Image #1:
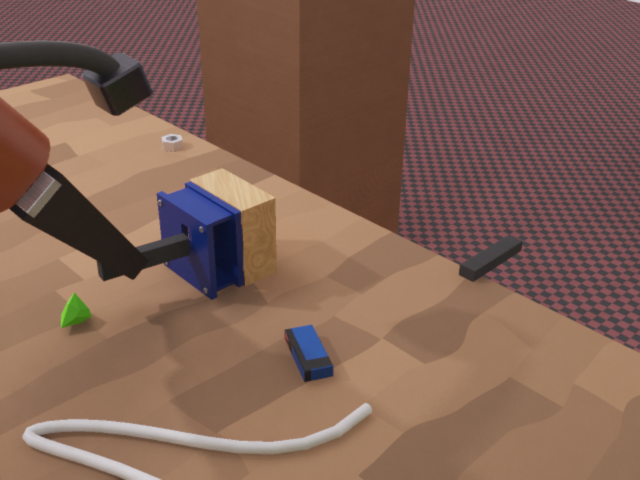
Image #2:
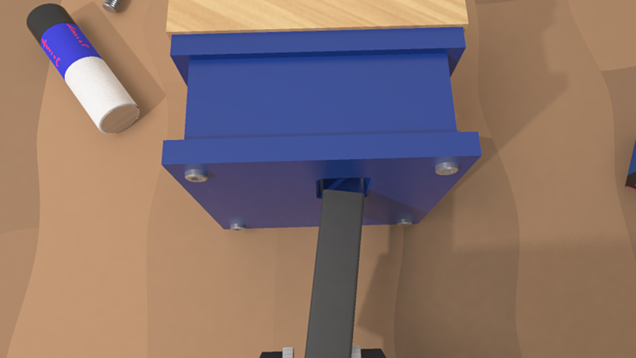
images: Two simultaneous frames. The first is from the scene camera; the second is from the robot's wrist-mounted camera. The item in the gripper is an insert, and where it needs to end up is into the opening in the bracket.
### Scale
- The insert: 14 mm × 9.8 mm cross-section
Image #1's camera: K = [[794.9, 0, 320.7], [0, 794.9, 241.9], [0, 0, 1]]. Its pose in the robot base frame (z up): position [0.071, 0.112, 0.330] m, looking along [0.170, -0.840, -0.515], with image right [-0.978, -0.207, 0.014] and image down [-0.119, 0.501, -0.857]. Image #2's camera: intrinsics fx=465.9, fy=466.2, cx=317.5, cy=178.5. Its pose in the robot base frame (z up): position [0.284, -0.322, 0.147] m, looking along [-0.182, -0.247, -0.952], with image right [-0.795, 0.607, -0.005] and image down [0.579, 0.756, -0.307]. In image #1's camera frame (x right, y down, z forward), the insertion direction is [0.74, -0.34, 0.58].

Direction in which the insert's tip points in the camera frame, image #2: [0.11, -0.94, 0.32]
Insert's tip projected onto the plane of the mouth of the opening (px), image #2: (342, 196)
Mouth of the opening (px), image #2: (343, 189)
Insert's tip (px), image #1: (186, 244)
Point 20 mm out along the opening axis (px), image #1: (162, 245)
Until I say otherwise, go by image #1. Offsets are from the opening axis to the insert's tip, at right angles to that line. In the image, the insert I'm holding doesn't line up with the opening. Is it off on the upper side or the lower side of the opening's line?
lower
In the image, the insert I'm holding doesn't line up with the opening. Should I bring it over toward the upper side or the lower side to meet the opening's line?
upper
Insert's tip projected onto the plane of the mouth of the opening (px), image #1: (187, 243)
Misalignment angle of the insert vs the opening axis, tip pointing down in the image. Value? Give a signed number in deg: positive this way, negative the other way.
+5
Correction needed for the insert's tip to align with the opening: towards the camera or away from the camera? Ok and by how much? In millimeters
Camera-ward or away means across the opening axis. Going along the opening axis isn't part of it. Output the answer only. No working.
Towards, 3 mm
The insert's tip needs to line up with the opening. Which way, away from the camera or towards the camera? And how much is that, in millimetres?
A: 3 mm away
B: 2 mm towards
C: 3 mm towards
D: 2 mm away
C
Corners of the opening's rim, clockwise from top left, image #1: (181, 223), (190, 229), (192, 249), (182, 242)
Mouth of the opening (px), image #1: (186, 236)
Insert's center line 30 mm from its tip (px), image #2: (330, 326)
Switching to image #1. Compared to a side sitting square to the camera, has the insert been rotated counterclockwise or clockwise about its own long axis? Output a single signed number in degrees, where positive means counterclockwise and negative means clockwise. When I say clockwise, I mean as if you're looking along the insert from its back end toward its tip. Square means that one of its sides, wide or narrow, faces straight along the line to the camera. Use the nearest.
-33
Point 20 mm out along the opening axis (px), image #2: (347, 275)
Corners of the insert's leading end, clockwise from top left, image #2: (323, 189), (364, 193), (360, 208), (322, 205)
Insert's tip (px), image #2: (342, 199)
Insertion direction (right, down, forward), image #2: [-0.03, -0.95, 0.31]
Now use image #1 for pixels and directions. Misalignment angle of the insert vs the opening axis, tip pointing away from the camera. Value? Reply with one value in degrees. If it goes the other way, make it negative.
-6
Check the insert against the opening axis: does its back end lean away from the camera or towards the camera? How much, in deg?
Away, 6 degrees
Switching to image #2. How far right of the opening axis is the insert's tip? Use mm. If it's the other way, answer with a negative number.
0
